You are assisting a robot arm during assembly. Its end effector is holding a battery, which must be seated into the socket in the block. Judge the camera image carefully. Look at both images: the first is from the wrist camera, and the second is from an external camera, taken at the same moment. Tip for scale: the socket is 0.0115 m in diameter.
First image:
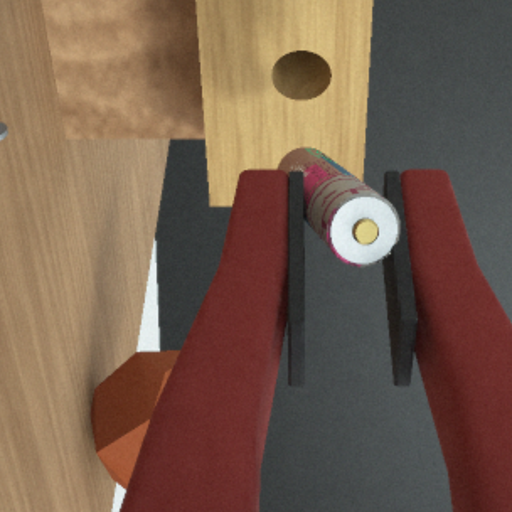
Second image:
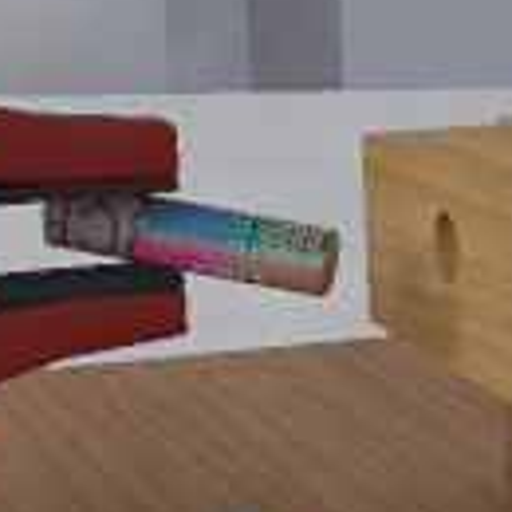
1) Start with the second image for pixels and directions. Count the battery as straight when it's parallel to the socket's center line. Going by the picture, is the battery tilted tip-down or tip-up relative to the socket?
tip-down

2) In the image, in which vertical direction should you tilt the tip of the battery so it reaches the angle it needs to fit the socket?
Up

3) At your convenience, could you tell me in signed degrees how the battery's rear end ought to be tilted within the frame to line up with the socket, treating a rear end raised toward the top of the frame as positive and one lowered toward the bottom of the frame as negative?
-15°

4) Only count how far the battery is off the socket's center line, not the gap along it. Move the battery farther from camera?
Yes

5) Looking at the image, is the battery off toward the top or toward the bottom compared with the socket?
It's off toward the bottom of the image.

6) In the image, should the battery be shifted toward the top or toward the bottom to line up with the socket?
Toward the top

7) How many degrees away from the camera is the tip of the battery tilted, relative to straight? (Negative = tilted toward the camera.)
-28°
